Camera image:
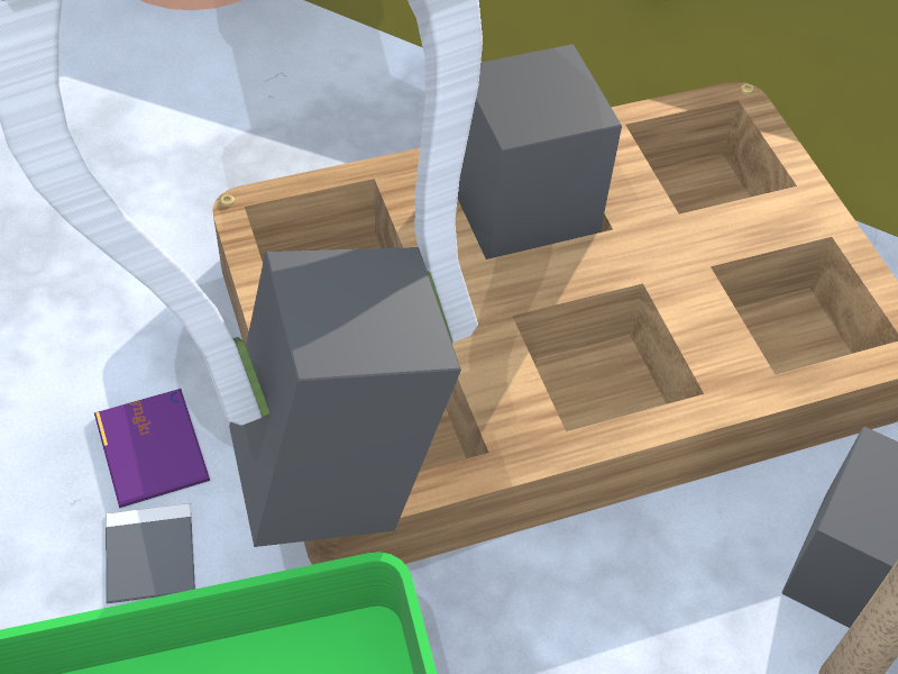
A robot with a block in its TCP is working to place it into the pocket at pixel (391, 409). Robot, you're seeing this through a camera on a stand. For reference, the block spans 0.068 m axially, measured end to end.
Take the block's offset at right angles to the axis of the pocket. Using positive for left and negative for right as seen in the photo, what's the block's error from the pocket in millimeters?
+22 mm

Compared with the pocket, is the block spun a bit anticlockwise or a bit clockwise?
clockwise

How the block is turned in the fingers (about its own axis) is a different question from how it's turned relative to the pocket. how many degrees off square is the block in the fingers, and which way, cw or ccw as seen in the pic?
10° cw

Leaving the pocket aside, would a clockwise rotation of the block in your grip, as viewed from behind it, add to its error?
Yes

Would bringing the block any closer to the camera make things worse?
Yes

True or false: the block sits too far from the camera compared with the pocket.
False

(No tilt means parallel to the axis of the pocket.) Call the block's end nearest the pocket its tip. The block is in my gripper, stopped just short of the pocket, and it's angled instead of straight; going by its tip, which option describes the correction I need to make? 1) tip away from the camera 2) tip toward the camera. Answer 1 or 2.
1

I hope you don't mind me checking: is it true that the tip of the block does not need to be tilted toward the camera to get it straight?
Yes

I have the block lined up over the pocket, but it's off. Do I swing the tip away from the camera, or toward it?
Away from the camera.

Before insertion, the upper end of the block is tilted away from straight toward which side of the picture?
Right

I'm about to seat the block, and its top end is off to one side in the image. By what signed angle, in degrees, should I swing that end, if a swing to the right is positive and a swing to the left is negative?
-12°

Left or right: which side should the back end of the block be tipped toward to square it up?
Left
